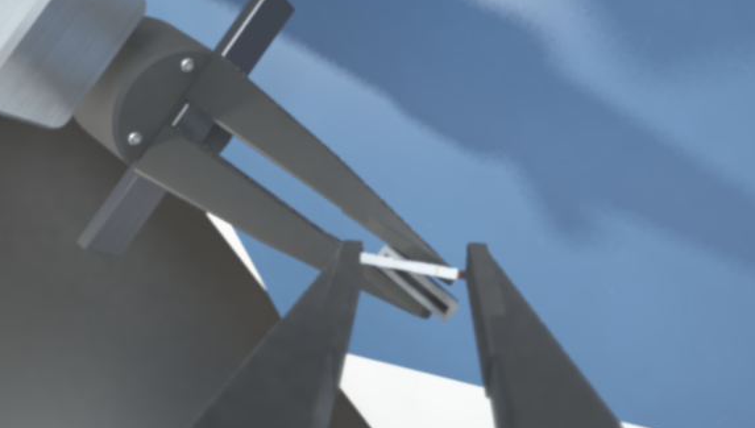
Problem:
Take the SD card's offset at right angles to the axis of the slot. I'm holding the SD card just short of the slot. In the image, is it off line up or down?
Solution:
up

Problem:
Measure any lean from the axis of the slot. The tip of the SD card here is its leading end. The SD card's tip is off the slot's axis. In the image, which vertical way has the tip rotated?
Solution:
Down

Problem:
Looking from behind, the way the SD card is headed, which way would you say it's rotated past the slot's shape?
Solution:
Counterclockwise.

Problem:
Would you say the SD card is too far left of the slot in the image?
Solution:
No

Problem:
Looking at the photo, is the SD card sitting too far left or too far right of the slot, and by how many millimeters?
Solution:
Too far right, 6.7 mm

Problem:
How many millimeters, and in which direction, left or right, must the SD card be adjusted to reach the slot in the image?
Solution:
6.7 mm, left

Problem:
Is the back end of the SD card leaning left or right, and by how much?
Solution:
Left, 11°

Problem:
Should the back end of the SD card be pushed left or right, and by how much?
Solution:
Right, 11°

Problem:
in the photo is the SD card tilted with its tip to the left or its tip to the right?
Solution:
right

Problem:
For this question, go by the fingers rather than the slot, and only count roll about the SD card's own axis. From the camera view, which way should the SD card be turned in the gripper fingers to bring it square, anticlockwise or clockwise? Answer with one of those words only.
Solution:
anticlockwise

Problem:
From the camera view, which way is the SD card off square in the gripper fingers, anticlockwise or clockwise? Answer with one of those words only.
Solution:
clockwise
